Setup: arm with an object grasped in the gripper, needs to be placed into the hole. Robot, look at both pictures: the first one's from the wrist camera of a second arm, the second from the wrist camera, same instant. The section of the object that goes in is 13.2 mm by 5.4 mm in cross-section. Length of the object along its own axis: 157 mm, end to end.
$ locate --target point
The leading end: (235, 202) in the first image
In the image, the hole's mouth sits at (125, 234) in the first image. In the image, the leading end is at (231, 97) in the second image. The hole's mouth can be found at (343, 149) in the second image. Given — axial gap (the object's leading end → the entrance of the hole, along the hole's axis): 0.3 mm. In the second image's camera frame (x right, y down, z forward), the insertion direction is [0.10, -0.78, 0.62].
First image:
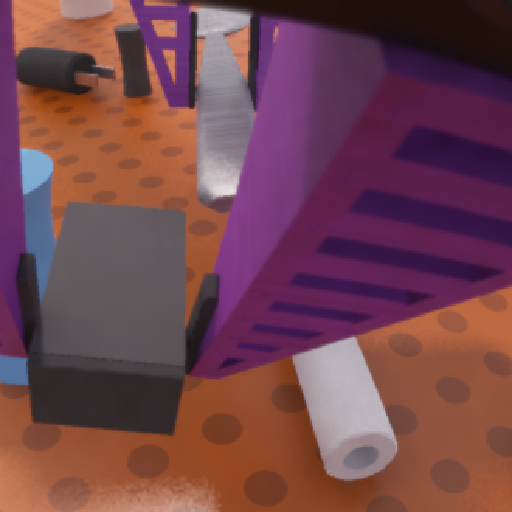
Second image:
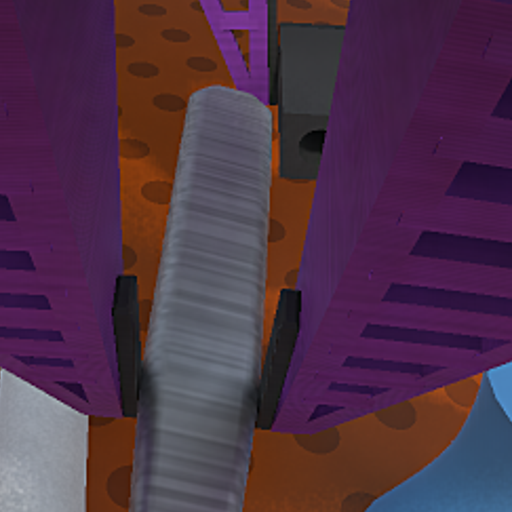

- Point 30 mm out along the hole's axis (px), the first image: (135, 154)
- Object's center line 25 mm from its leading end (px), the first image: (228, 143)
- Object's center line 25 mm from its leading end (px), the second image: (221, 192)
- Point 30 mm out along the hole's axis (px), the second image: (357, 263)
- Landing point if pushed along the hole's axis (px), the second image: (231, 96)
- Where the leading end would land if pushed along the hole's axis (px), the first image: (235, 203)
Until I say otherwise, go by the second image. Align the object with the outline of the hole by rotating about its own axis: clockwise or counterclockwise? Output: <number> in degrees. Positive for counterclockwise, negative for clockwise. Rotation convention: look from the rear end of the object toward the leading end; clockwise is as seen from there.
+15
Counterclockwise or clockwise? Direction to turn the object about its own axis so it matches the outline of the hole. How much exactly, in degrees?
15 degrees counterclockwise
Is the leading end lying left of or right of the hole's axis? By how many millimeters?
17.4 mm left
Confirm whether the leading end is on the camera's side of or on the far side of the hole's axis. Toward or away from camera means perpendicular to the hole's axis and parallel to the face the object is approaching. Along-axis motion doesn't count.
Camera's side
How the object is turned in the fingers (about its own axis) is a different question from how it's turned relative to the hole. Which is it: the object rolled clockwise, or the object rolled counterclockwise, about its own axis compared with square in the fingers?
Clockwise
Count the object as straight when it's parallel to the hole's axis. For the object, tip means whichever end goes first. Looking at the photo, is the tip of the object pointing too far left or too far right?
It's pointing too far right.
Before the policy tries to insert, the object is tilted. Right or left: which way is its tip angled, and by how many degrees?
Right, 2 degrees
